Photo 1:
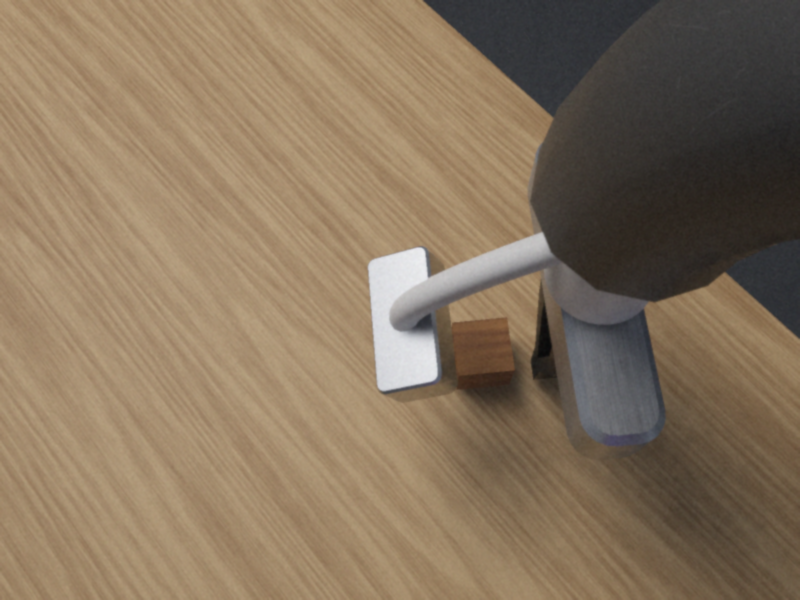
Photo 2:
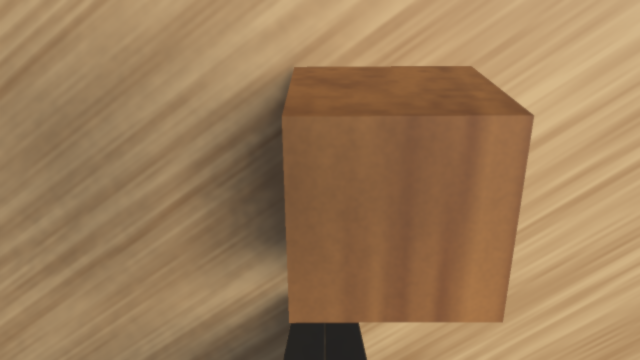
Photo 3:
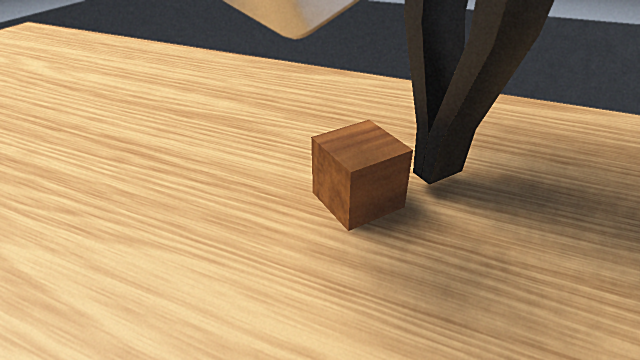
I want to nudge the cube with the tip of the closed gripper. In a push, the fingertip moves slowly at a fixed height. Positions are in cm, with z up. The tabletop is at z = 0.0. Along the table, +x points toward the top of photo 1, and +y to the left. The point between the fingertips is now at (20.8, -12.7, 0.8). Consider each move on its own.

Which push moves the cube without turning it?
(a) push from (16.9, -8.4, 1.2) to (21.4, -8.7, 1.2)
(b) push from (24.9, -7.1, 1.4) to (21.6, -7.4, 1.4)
(a)

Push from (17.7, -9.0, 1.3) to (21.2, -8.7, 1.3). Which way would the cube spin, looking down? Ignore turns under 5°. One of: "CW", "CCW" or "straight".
straight

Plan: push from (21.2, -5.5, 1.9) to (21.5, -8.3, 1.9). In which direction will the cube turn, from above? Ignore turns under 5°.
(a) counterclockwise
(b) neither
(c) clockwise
b
